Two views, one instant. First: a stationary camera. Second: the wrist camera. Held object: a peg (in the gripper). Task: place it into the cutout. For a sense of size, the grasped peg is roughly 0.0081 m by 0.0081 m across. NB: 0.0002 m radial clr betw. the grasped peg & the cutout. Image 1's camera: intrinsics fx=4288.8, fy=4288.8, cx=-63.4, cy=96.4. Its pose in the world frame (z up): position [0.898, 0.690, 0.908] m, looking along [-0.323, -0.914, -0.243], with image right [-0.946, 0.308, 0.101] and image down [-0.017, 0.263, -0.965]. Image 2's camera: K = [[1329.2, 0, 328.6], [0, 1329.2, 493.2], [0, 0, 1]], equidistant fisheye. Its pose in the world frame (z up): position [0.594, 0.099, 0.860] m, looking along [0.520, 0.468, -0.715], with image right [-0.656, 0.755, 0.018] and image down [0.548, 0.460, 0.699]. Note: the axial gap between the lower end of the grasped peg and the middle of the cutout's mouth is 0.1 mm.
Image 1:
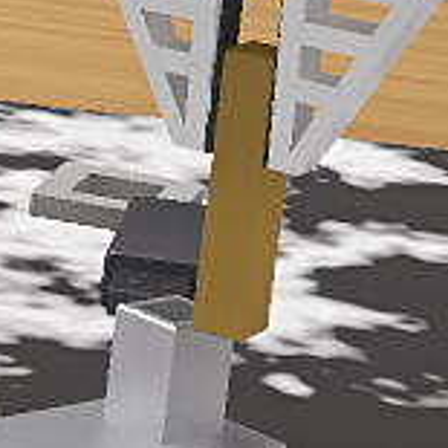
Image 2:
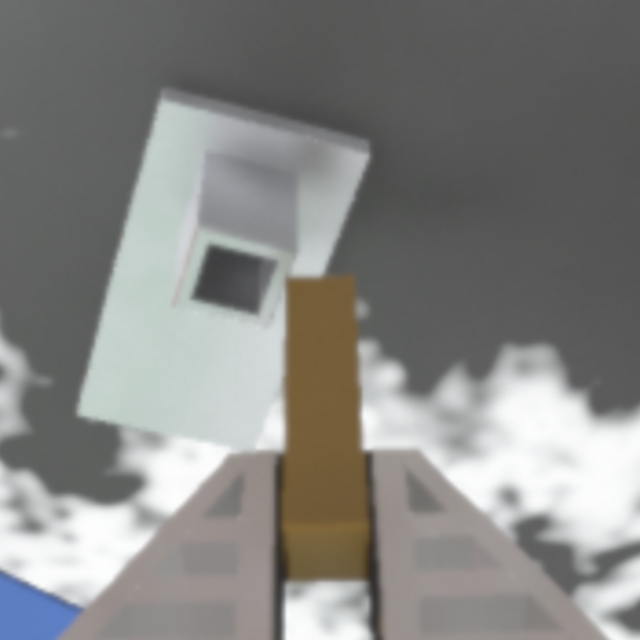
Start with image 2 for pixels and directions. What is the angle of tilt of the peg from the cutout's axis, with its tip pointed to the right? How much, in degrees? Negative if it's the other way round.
0

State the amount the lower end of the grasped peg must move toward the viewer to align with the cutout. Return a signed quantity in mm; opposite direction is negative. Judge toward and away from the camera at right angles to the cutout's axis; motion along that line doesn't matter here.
3

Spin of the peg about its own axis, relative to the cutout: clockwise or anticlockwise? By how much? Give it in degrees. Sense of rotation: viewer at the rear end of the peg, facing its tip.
19° anticlockwise
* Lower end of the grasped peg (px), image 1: [229, 331]
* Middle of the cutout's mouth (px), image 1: [176, 310]
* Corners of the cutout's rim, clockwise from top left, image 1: [135, 305], [177, 299], [218, 315], [176, 322]
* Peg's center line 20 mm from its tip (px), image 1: [246, 194]
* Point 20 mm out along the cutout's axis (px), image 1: [192, 175]
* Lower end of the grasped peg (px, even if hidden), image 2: [320, 301]
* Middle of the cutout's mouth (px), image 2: [233, 280]
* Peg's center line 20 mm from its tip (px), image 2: [322, 412]
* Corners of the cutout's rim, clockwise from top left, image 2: [208, 242], [278, 260], [258, 315], [190, 299]
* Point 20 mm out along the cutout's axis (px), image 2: [226, 389]
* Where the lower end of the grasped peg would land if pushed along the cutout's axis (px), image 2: [320, 300]
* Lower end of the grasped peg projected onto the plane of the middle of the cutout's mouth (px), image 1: [229, 332]

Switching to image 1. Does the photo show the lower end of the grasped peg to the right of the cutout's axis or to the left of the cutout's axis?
Right

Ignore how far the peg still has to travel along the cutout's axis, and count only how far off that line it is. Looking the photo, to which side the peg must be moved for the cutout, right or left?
Left
